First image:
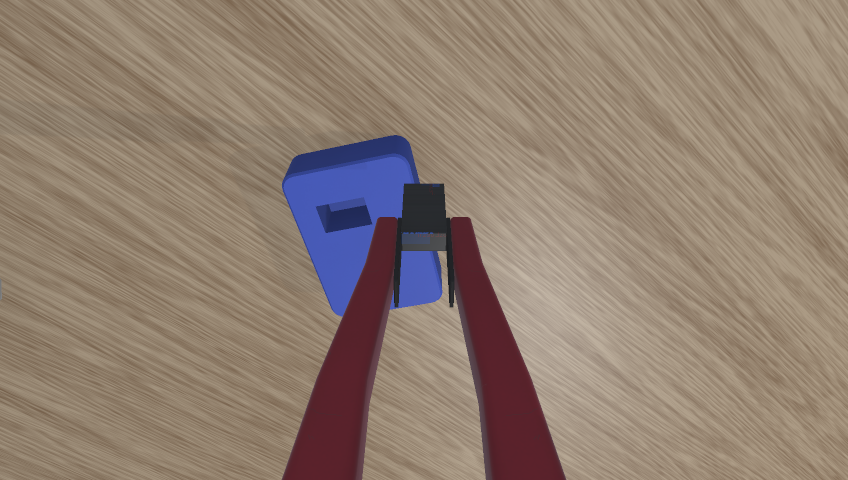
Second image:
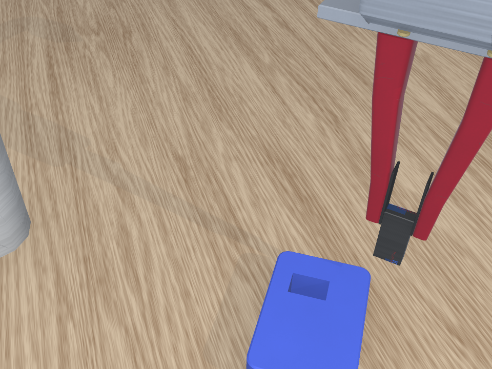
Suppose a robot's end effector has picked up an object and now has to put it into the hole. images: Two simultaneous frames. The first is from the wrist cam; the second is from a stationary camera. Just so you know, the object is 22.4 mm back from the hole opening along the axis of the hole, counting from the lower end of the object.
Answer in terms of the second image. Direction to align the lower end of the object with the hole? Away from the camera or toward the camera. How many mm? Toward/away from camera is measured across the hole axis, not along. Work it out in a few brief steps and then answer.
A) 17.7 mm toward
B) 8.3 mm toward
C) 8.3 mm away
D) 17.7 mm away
The second image: tip at (388, 256), hole at (308, 286)
The first image: tip at (424, 191), hole at (344, 215)
Let g be the gap along the axis, d the offset away from the second image's camera, and s the offset to the right in the second image
s ≈ 40.1 mm
In the second image it looks 24.5 mm out along the axis: 0.62 g + 0.78 d - 0.08 s = 24.5
In the first image it looks -16.2 mm out along the axis: 0.54 g - 0.76 d - 0.37 s = -16.2
Solving: g = 22.4 mm, d = 17.7 mm
Final answer: A

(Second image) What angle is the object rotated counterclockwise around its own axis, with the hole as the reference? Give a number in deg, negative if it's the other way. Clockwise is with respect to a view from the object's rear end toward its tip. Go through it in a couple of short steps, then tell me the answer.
Across its tip, its midline runs from (374, 251) to (401, 261)
Matched to the hole, that would run from (374, 253) to (402, 259)
So it's rolled about 12° clockwise
Final answer: -12

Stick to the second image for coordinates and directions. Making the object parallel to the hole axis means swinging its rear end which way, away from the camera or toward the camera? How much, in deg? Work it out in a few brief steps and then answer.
If it were straight, the object would be seen about 43° from end-on
It's seen about 43° from end-on
Its rear end leans 43 - 43 = 0°
Final answer: 0 degrees
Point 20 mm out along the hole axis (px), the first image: (338, 240)
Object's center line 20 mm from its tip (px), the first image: (424, 218)
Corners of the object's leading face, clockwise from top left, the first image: (403, 182), (444, 182), (443, 200), (404, 200)
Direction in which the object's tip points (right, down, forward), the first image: [0.00, -0.56, 0.83]
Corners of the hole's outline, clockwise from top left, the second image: (292, 272), (329, 281), (325, 300), (287, 291)
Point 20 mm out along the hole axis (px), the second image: (312, 264)
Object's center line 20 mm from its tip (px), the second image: (395, 232)
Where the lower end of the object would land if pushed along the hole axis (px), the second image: (380, 280)
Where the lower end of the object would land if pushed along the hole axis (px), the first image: (424, 166)
